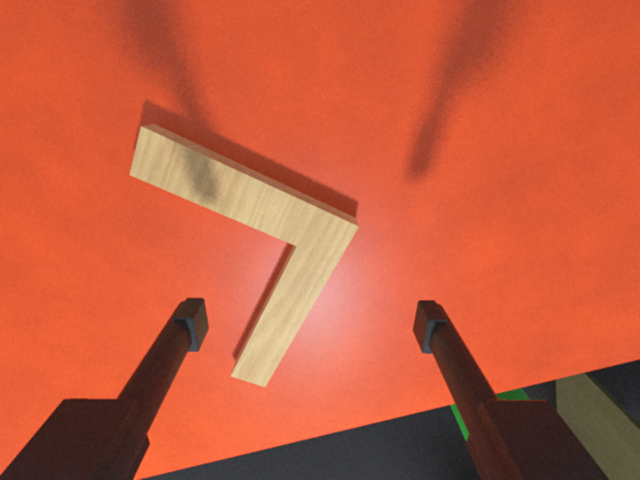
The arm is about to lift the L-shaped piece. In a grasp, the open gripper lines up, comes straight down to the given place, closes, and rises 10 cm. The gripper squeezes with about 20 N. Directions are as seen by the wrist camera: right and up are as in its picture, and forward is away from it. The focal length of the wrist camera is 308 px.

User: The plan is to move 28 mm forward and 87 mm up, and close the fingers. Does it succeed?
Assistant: No

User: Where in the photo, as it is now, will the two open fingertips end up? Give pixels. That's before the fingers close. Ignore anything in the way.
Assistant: (225, 150) and (399, 153)

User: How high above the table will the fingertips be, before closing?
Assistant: 9 mm

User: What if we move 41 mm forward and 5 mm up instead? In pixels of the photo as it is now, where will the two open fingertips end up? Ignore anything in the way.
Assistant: (231, 289) and (394, 291)

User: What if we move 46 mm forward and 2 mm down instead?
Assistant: (233, 299) and (392, 300)
